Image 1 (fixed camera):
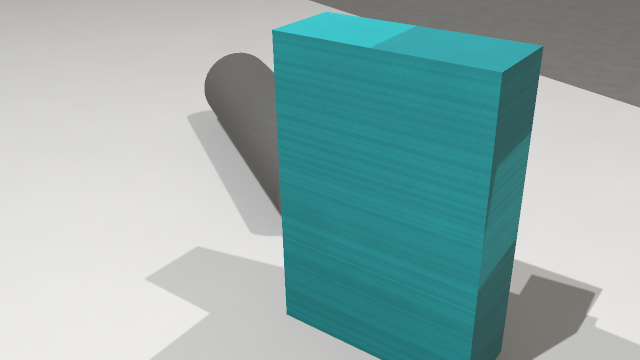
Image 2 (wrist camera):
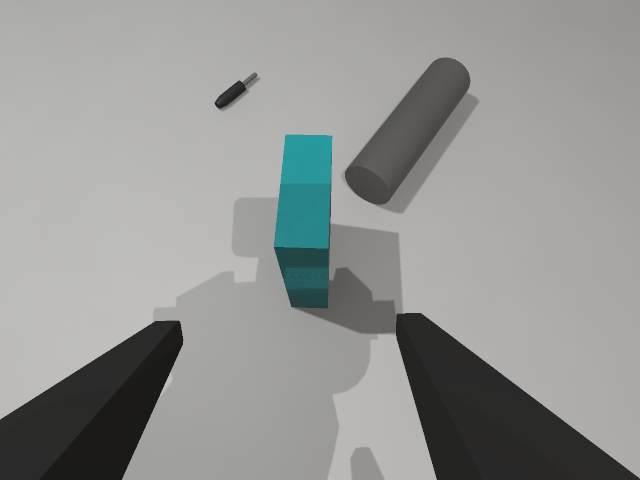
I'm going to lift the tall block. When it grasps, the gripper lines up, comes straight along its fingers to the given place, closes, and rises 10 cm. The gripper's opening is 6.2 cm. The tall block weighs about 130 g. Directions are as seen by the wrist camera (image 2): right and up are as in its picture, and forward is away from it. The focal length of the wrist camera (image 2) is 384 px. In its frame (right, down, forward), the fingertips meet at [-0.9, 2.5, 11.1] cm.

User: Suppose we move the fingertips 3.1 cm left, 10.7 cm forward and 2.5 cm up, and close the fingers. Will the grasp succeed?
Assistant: No.

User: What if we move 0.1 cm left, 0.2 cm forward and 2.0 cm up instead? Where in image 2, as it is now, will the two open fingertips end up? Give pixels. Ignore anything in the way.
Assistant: [179, 262] and [390, 255]

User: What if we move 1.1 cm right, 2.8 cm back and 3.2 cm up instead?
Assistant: [186, 211] and [472, 202]

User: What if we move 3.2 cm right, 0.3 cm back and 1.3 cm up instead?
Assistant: [292, 286] and [513, 279]
